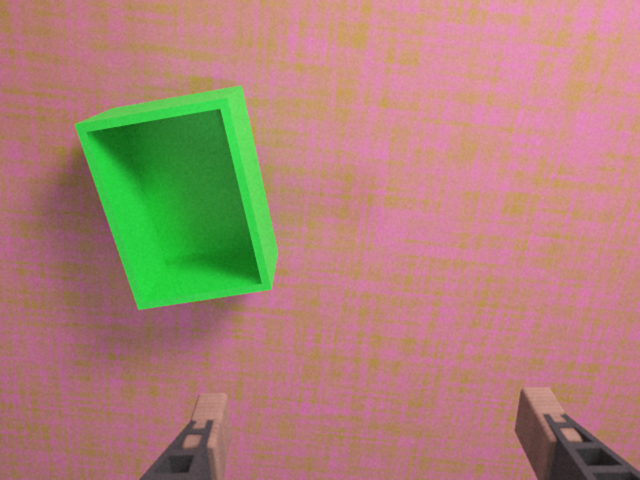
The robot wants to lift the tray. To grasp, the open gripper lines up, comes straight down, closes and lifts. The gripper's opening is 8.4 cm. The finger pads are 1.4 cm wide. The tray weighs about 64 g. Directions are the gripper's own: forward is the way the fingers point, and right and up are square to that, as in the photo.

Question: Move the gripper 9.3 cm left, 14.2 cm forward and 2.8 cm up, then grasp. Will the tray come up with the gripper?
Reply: No
